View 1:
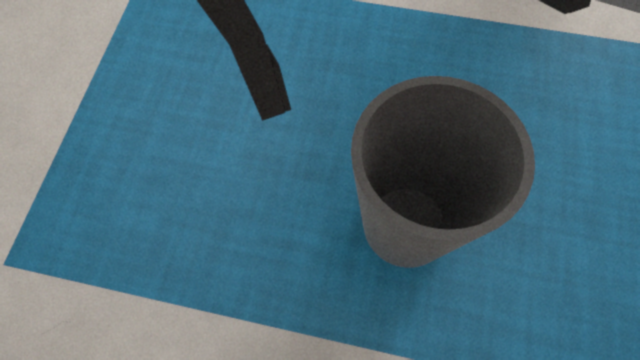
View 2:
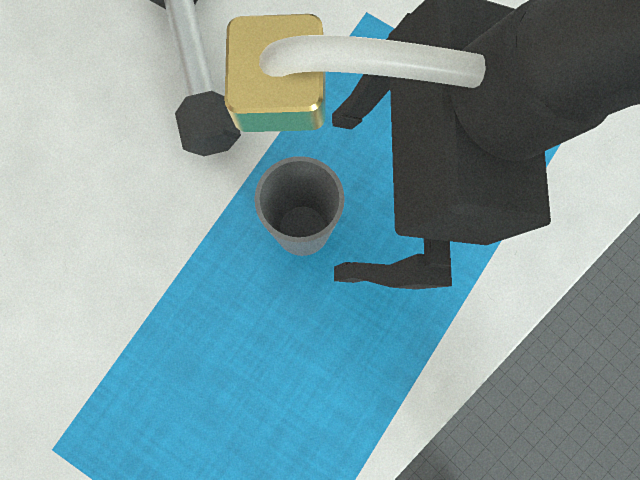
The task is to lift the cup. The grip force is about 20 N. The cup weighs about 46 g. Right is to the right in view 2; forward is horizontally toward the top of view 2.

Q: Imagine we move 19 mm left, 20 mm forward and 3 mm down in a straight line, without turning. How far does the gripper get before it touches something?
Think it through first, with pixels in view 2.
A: Path of the gripper's tip: (342, 196) to (313, 168)
Height above the table: 102 mm to 99 mm
Nothing is in the way.
Answer: All the way
